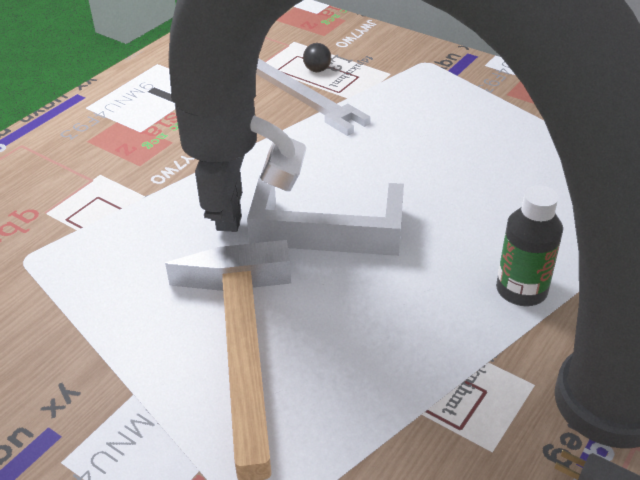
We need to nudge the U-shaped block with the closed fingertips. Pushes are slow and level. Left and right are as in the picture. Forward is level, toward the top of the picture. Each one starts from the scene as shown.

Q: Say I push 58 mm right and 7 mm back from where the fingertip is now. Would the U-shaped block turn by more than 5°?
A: No.

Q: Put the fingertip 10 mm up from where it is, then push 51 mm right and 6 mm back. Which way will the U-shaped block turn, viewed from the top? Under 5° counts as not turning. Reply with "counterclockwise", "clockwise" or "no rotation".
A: no rotation

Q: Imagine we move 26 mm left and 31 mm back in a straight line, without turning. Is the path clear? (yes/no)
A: yes

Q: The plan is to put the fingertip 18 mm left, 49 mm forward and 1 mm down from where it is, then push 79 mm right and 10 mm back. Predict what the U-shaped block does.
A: It slides, and turns clockwise by about 10° (seen from above).

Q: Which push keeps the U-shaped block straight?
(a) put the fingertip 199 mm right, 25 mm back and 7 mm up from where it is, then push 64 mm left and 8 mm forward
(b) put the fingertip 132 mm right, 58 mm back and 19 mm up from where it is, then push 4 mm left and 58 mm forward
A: (a)
